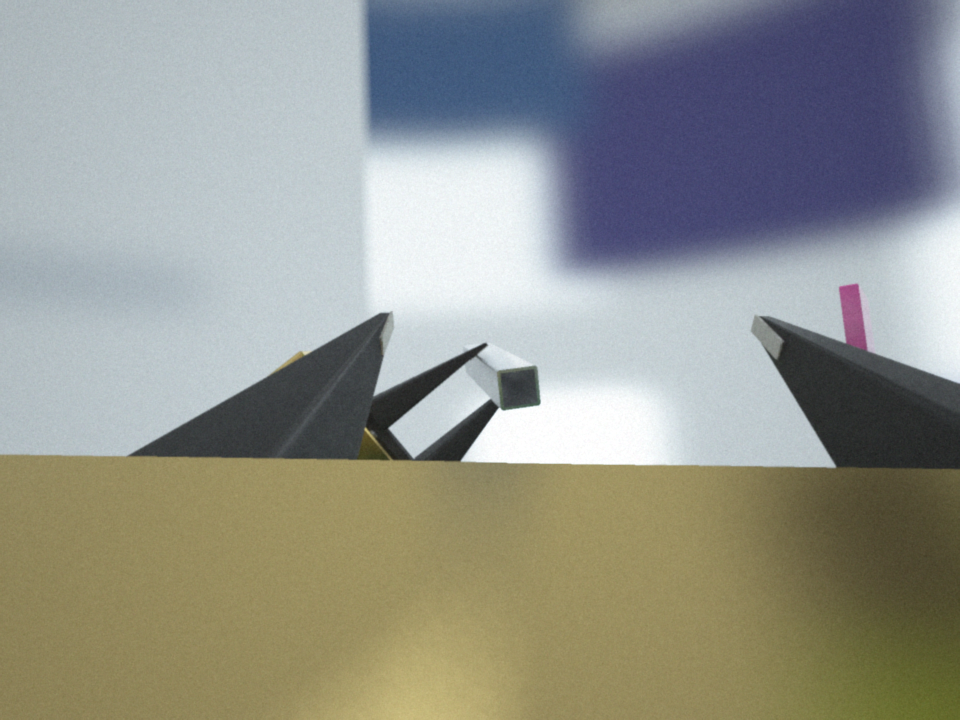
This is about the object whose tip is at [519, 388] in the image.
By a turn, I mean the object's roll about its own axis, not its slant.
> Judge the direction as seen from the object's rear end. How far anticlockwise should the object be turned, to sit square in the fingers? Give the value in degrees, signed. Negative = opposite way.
-31.6
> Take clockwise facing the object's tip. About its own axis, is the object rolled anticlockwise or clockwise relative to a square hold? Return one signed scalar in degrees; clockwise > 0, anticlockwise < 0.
31.6
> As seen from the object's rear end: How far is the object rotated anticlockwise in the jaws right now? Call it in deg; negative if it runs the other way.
31.6
